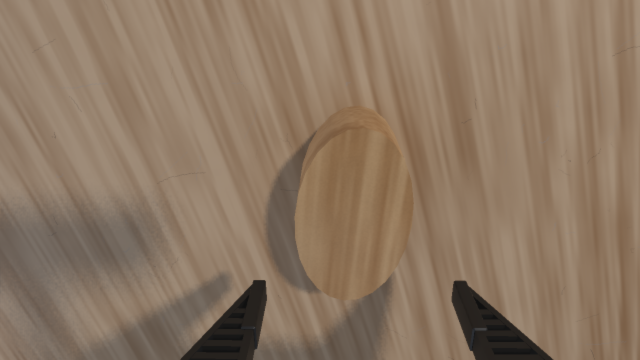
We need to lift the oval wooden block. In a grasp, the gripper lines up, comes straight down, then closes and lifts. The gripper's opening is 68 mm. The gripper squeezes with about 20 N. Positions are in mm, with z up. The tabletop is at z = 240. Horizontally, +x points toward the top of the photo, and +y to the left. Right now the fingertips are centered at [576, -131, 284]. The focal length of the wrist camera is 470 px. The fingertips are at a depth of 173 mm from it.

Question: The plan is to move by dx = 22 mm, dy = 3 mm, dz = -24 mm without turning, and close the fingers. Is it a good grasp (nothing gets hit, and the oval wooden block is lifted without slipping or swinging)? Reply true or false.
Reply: true

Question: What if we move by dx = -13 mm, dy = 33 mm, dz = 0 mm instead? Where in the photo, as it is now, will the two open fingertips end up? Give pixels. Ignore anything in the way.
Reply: [181, 317] and [360, 318]

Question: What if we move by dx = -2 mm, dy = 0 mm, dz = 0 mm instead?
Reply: [266, 293] and [451, 294]
